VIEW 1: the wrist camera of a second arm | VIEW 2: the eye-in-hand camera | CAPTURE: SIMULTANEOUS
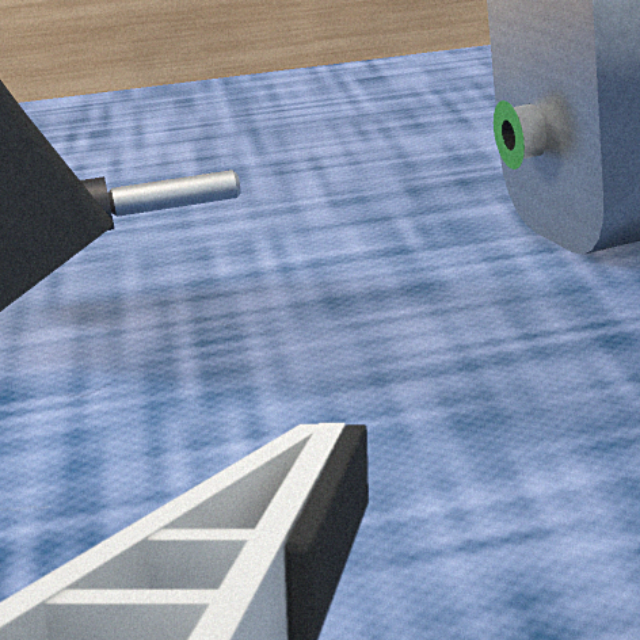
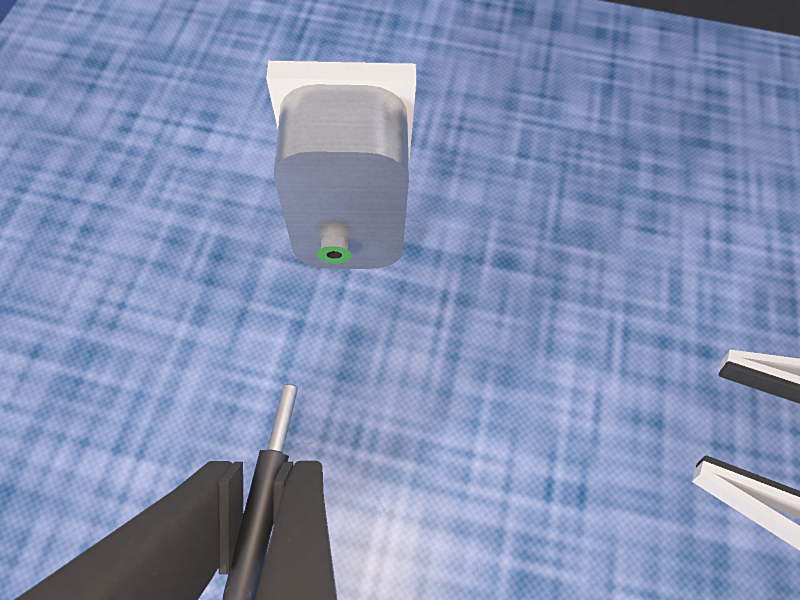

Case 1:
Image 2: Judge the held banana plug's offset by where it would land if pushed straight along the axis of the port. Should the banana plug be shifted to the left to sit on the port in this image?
No
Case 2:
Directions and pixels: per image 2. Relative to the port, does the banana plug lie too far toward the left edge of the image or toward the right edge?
It lies too far toward the left edge.
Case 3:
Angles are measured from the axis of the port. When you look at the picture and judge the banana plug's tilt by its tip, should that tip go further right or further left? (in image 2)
The tip should go further left.
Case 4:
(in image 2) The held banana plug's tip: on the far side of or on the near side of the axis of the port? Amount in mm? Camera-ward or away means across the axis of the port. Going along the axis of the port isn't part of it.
3.2 mm to the far side
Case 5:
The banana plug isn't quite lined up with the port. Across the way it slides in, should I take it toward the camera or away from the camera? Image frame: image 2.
toward
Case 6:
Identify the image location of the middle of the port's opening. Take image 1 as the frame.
(508, 135)
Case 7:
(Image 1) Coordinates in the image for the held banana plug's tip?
(239, 183)
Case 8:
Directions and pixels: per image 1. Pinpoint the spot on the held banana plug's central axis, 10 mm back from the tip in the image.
(167, 194)
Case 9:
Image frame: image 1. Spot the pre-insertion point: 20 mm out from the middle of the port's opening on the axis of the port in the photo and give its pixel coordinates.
(381, 160)
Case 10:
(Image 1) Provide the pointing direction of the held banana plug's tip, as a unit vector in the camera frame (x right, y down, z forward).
[0.95, -0.19, 0.25]
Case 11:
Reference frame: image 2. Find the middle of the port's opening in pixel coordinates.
(334, 254)
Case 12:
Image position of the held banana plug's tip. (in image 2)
(291, 385)
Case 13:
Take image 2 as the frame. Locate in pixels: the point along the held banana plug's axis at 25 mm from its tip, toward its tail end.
(267, 482)
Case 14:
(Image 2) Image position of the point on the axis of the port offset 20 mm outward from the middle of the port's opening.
(331, 319)
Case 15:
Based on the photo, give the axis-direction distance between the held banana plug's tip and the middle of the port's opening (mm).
38.1
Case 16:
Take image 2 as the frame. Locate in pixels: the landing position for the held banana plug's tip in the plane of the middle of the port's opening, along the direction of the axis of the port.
(299, 258)
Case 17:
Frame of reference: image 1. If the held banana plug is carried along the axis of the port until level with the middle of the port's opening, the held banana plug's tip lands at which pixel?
(480, 135)
